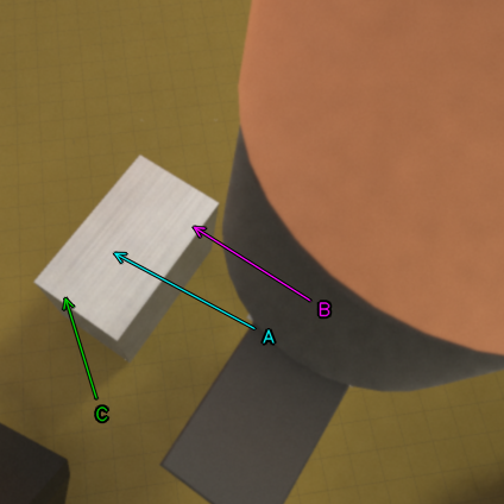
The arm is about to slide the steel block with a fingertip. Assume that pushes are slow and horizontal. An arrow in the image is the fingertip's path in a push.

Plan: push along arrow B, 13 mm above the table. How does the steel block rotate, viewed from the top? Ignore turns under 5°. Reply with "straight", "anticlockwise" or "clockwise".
anticlockwise
